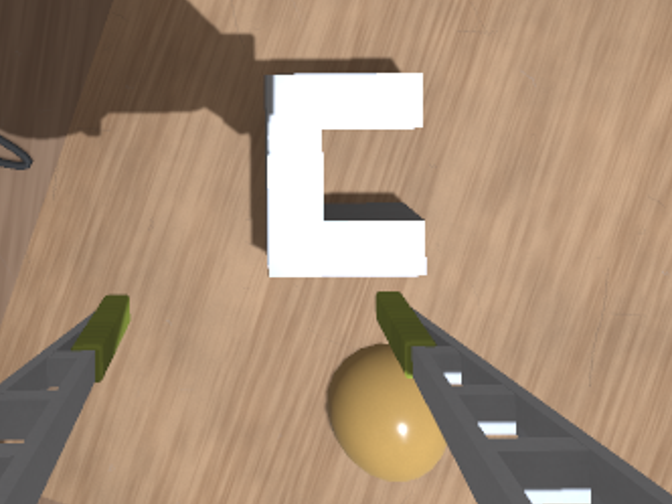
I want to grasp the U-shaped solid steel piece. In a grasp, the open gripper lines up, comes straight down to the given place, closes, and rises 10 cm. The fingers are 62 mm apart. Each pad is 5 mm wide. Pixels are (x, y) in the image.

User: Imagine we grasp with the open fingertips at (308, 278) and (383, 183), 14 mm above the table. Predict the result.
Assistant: It swings in the fingers, since they grip too far from its center of mass.
